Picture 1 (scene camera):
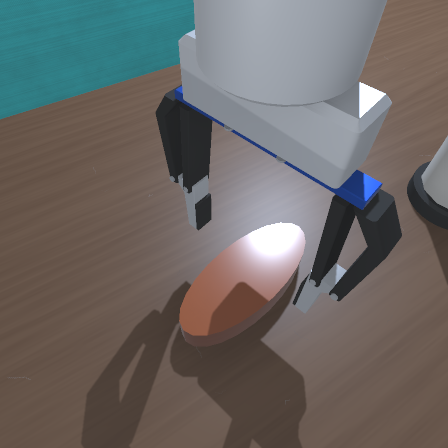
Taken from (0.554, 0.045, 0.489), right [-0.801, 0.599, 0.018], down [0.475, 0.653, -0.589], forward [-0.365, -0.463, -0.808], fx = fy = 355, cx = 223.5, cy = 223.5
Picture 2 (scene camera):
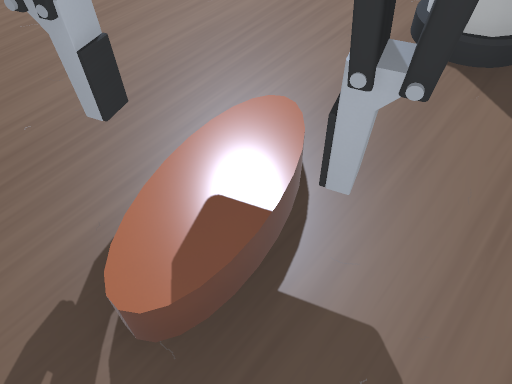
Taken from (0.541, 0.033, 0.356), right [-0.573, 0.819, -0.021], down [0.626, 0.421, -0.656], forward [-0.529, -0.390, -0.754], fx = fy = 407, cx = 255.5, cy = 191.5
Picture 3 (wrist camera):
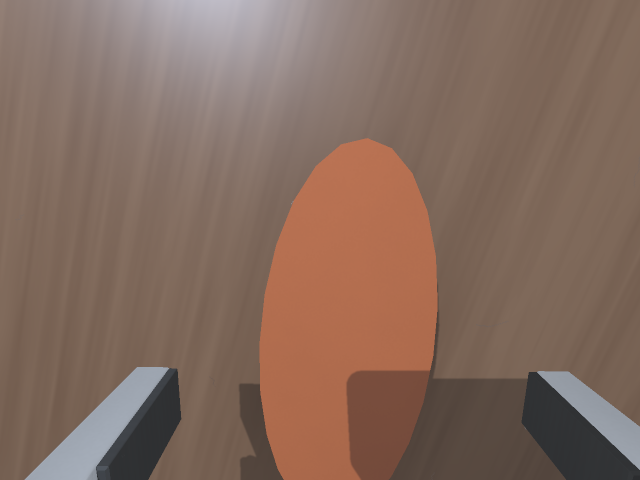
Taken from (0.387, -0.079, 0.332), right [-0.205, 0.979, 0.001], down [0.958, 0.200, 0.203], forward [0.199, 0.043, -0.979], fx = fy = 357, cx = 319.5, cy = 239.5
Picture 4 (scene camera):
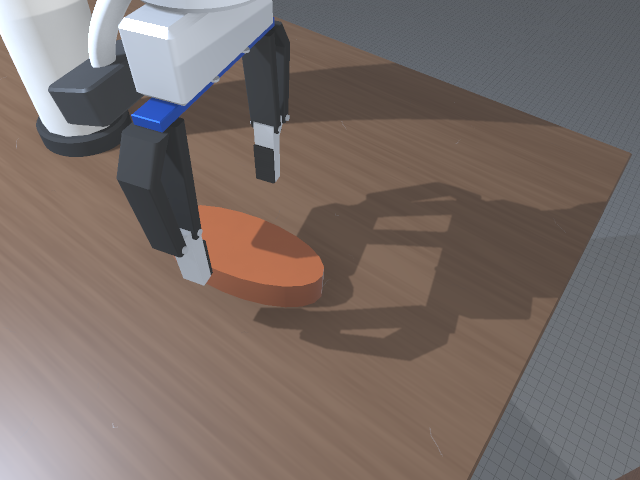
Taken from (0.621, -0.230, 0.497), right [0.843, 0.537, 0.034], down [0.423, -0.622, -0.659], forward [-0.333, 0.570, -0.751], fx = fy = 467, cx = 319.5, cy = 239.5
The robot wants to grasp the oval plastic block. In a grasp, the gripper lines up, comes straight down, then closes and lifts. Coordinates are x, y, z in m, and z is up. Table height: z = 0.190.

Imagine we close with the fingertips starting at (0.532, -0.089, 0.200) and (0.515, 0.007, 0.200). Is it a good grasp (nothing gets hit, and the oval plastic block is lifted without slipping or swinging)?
No
